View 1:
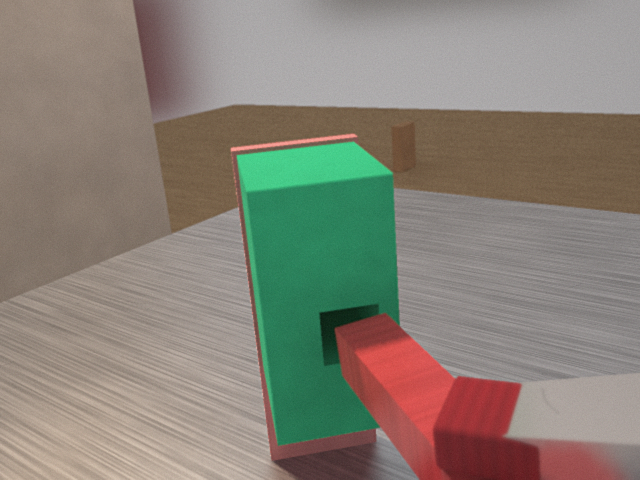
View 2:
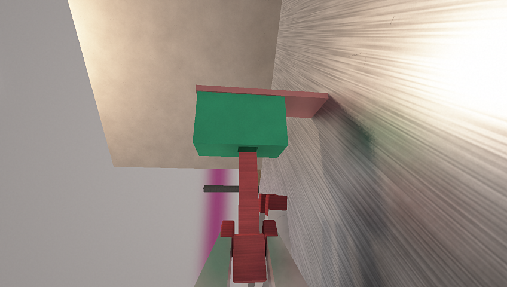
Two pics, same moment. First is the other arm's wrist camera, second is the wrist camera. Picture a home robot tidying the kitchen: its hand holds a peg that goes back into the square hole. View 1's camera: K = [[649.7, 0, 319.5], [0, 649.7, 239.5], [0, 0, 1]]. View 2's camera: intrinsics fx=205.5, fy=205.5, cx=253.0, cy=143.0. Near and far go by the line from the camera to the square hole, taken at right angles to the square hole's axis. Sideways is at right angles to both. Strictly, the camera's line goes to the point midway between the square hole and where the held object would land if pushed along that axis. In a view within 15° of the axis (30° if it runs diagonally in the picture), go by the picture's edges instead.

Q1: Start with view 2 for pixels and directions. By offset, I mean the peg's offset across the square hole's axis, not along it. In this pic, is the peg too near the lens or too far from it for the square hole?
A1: Too near

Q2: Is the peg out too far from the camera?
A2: No

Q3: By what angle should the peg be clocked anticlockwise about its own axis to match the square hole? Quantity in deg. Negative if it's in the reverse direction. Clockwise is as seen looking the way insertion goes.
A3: -4.1

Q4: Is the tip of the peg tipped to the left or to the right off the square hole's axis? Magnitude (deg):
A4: 0.8 degrees left

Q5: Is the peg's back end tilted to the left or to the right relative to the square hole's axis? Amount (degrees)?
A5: 0.8 degrees right

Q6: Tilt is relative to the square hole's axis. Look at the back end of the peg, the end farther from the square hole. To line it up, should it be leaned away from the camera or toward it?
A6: Away

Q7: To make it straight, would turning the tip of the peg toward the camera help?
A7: Yes
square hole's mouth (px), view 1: (351, 335)
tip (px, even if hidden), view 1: (363, 343)
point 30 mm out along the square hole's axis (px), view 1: (381, 398)
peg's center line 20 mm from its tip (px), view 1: (397, 382)
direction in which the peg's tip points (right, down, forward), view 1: [-0.32, -0.29, 0.90]
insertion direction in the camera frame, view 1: [-0.17, -0.32, 0.93]
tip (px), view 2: (247, 155)
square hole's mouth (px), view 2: (247, 149)
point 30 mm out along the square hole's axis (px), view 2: (247, 187)
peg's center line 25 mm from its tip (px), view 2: (248, 186)
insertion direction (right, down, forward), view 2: [-0.01, -0.94, 0.33]
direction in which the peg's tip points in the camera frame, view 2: [-0.03, -0.88, 0.47]
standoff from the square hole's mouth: 5.5 mm
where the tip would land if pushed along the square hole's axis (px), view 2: (247, 149)
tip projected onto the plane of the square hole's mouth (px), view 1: (358, 333)

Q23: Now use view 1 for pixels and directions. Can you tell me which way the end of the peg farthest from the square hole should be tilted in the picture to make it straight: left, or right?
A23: Left

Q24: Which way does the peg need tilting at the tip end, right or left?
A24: Right
